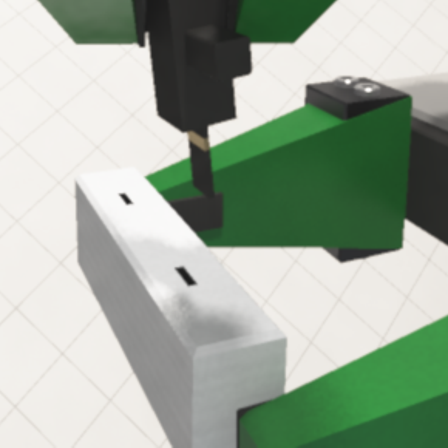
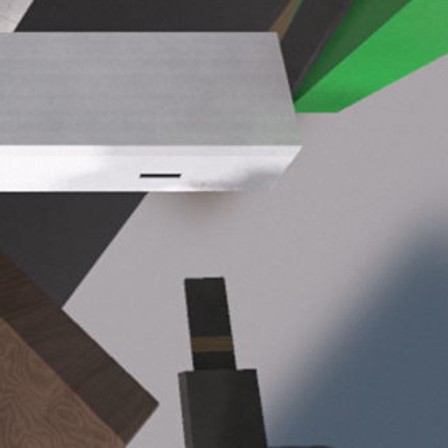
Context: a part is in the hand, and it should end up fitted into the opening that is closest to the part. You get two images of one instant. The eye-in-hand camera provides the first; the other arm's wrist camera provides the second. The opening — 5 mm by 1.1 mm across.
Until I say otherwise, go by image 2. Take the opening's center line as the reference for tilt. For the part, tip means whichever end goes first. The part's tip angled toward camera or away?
toward
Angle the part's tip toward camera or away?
away
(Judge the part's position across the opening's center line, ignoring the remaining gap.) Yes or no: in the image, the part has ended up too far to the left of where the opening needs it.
No
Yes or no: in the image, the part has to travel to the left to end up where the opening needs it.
Yes
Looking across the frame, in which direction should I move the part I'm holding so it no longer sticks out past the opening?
To the left.
